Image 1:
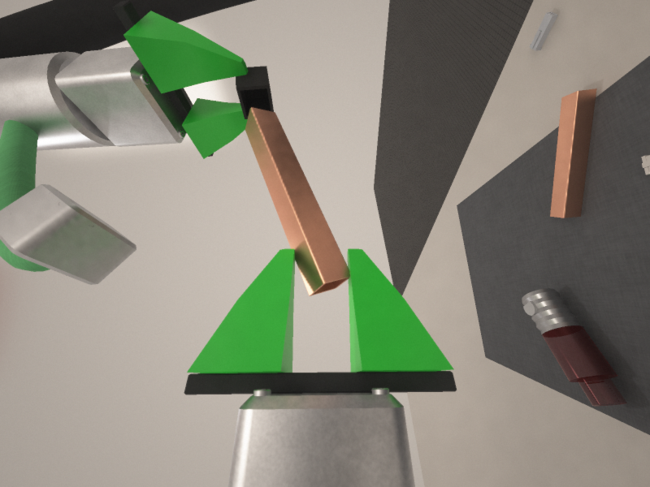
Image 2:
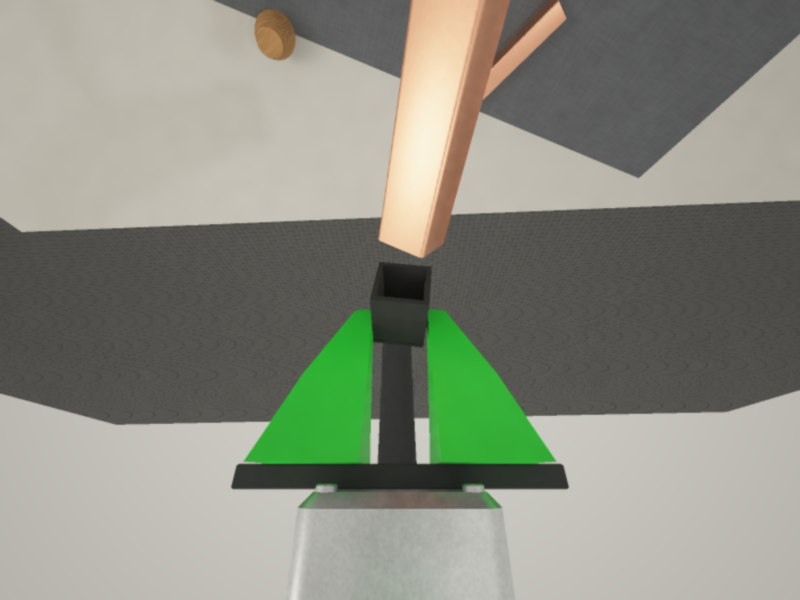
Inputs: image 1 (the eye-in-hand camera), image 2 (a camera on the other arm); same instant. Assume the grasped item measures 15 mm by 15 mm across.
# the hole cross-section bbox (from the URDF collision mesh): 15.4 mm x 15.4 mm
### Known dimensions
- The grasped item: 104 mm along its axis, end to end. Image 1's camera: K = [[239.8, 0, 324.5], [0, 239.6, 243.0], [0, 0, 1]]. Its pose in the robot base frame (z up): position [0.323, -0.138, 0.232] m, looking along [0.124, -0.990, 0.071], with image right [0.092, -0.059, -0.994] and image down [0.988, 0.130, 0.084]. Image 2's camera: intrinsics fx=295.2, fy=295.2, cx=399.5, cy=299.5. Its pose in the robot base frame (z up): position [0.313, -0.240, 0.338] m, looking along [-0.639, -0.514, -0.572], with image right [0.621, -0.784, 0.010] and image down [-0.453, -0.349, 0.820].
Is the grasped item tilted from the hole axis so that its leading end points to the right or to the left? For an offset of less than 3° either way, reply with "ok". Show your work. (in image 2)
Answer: Leading end at (411, 241)
50 mm back along its center line: (459, 13)
If it were straight, that would be at (427, 3)
The difference has a component of 35.2 px to the right
At about 5.3 px/mm, that's 35.2 / 5.3 = 6.6 mm
Its back end leans asin(6.6 / 50) = 8° that way, so its leading end points to the left
=> left

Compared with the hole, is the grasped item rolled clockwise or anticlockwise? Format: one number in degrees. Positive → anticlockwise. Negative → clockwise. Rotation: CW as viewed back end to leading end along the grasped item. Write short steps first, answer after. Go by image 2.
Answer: Across its leading end, its midline runs from (390, 232) to (433, 250)
Matched to the hole, that would run from (387, 236) to (436, 246)
So it's rolled about 26° clockwise
=> -26

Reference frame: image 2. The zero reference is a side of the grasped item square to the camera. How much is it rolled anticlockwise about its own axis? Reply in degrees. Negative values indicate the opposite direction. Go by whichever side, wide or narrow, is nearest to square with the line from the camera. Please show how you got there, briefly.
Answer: Across its leading end, its midline runs from (390, 232) to (433, 250)
Square to the camera, that would run from (387, 236) to (436, 246)
So it's rolled about 25° clockwise
=> -25

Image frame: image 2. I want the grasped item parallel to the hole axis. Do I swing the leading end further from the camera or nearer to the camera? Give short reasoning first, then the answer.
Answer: If it were straight, the grasped item would be seen about 55° from end-on
It's seen about 67° from end-on
Its back end leans 67 - 55 = 12° further from the camera, so its leading end points nearer to the camera
=> further

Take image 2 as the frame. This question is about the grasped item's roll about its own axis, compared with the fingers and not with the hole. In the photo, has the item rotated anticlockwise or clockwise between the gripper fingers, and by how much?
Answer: It has rotated 29° clockwise between the fingers.

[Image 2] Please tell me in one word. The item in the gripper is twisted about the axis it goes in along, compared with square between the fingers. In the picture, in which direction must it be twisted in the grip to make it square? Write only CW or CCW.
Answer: CCW

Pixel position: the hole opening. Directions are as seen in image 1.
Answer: (256, 103)

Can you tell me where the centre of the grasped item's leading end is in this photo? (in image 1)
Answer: (260, 121)

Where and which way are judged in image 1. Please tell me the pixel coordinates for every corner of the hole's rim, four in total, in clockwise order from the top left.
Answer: (239, 90), (266, 88), (271, 114), (246, 116)

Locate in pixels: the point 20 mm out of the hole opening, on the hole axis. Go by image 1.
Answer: (258, 122)

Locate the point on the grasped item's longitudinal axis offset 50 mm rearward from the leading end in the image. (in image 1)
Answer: (288, 188)

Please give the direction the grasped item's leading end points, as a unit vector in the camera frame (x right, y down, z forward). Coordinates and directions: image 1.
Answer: [-0.38, -0.85, 0.36]

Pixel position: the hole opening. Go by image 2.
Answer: (402, 281)

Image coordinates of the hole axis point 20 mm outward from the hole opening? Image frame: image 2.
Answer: (404, 230)

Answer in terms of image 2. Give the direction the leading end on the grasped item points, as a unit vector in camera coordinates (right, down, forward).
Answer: [-0.17, 0.81, 0.57]

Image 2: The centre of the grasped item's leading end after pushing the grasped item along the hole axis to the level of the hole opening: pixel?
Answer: (409, 280)

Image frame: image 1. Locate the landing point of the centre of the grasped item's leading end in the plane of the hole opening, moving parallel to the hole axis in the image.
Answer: (258, 106)

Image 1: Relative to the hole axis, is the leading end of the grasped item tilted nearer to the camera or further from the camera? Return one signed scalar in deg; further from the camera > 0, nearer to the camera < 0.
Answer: -6

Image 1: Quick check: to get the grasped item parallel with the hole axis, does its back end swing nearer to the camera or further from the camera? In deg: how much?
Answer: nearer, 6°
